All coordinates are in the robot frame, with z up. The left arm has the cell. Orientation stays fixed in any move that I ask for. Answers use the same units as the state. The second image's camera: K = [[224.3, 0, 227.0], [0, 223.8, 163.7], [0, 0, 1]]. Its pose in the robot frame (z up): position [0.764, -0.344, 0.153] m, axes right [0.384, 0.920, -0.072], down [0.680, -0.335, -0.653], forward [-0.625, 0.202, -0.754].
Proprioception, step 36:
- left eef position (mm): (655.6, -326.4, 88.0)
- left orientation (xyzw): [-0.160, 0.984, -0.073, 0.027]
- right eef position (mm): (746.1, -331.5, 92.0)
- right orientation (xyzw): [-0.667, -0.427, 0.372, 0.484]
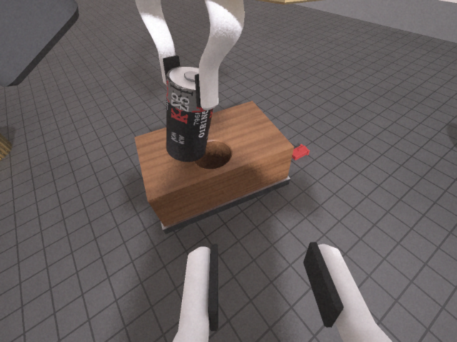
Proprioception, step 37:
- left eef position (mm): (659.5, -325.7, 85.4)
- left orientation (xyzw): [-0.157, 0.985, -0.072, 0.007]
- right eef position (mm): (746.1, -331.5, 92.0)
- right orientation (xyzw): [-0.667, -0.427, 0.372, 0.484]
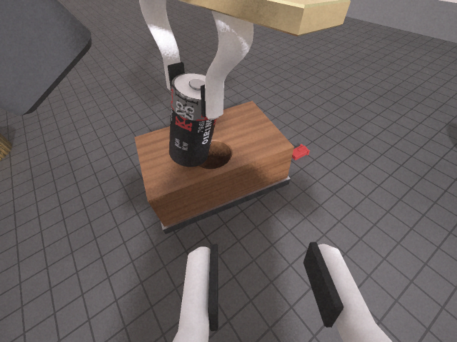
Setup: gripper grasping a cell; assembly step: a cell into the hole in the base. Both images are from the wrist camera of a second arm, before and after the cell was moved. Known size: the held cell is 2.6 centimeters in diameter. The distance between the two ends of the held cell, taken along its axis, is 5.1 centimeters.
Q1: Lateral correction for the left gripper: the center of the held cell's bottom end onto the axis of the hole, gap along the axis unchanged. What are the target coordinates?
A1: (664.0, -311.0, 85.4)

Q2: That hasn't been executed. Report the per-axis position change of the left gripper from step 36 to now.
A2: (3.9, 0.7, -2.6)
